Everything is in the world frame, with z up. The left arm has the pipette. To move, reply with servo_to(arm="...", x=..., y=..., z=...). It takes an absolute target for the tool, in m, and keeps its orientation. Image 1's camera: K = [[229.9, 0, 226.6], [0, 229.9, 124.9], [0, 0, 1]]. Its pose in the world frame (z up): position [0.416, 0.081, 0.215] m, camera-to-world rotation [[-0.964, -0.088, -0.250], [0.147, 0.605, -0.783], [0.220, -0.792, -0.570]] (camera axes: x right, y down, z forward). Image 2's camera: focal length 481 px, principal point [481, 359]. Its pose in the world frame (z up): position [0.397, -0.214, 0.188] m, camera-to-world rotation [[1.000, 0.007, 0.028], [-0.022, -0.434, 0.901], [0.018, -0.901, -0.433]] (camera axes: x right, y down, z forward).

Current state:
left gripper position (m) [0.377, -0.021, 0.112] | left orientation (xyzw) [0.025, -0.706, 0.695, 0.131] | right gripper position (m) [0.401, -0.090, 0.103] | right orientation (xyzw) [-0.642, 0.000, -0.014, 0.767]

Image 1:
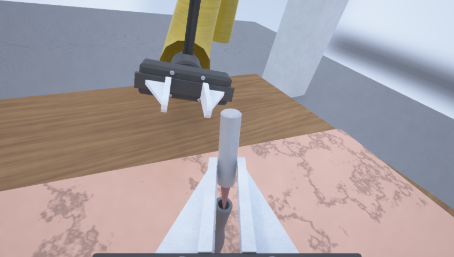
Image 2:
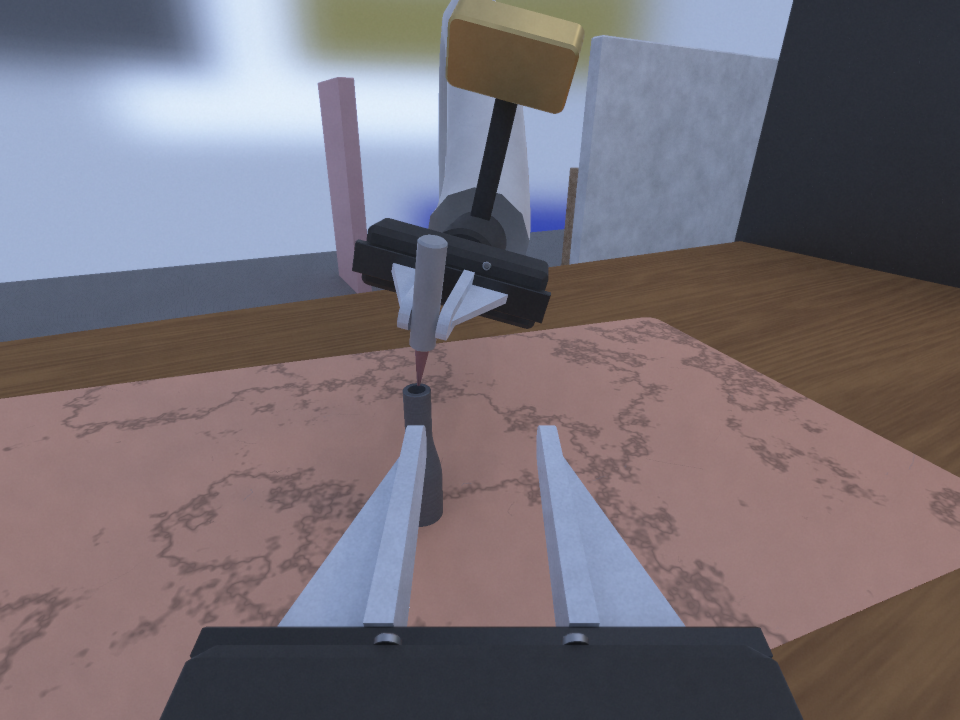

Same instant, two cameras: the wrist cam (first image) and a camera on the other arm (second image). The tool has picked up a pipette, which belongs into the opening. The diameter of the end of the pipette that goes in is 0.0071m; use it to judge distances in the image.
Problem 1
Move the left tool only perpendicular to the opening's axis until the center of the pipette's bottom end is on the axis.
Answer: servo_to(arm="left", x=0.376, y=-0.025, z=0.112)

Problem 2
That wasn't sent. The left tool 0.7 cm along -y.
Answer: servo_to(arm="left", x=0.377, y=-0.028, z=0.112)
